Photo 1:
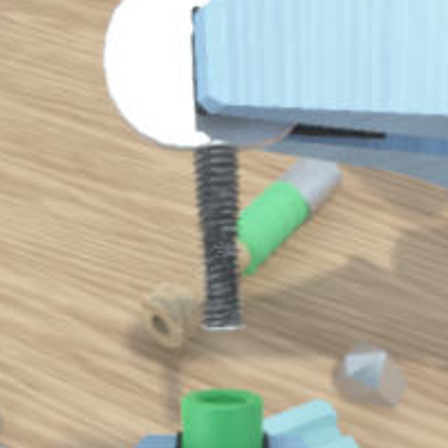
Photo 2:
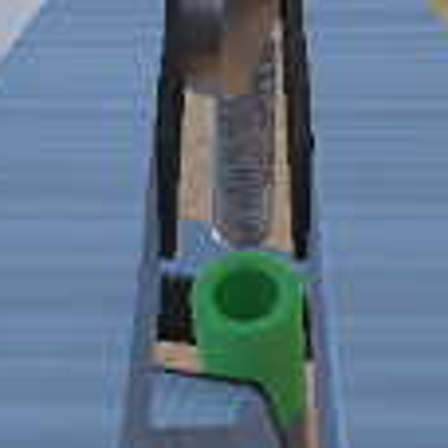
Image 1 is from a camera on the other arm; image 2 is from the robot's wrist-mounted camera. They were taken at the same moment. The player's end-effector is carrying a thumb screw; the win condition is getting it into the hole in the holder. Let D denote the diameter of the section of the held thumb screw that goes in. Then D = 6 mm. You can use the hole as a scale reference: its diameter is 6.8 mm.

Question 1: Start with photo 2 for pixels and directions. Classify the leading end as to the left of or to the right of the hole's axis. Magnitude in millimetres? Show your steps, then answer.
Leading end at [242, 228], hole at [245, 290]
Gap along the axis ≈ 9.1 mm
Pushed straight in, it lands at [247, 292]
Its miss has a component of 1.7 px to the right
Scale that way ≈ 10.03 px/mm
Offset = 1.7 / 10.03 = 0.2 mm
Answer: 0.2 mm right

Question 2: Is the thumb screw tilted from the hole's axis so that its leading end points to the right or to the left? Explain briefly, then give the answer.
Leading end at [242, 228]
20 mm back along its center line: [243, 60]
If it were straight, that would be at [227, 64]
The difference has a component of 16.2 px to the right
At about 11.67 px/mm, that's 16.2 / 11.67 = 1.4 mm
Its rear end leans asin(1.4 / 20) = 4° that way, so its leading end points to the left
Answer: left

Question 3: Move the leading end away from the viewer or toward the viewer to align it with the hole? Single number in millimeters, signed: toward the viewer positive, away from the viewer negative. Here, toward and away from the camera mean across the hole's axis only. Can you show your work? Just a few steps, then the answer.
Photo 2: leading end at [242, 228], hole at [245, 290]
Photo 1: leading end at [223, 328], hole at [222, 397]
Let g be the gap along the axis, d the offset away from photo 2's camera, and s the offset to the right in photo 2
s ≈ 0.2 mm
In photo 2 it looks 5.8 mm out along the axis: 0.65 g + 0.76 d = 5.8
In photo 1 it looks 8.9 mm out along the axis: 0.97 g - 0.1 d + 0.21 s = 8.9
Solving: g = 9.1 mm, d = -0.2 mm
Answer: -0.2
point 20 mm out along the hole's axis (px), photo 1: [222, 240]
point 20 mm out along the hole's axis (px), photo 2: [232, 141]
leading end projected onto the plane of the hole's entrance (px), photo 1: [223, 396]
